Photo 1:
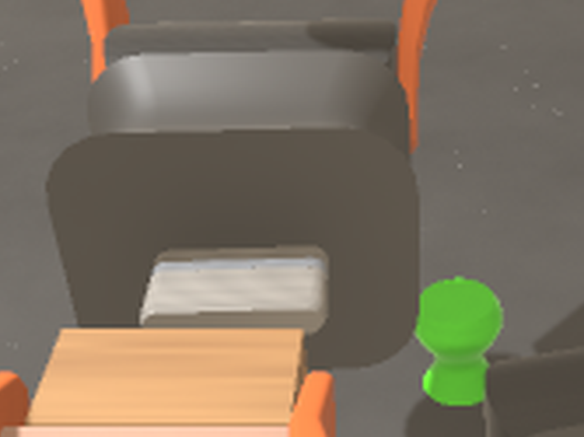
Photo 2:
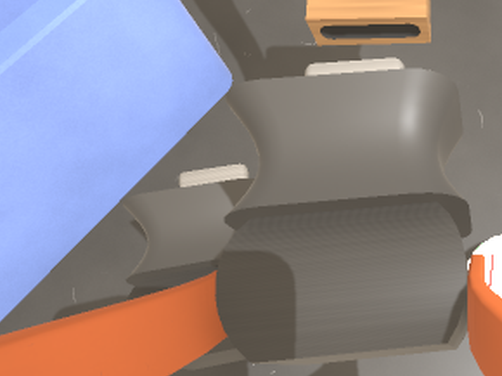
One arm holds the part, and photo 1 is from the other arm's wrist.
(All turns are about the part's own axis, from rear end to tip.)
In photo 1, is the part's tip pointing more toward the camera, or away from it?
Toward
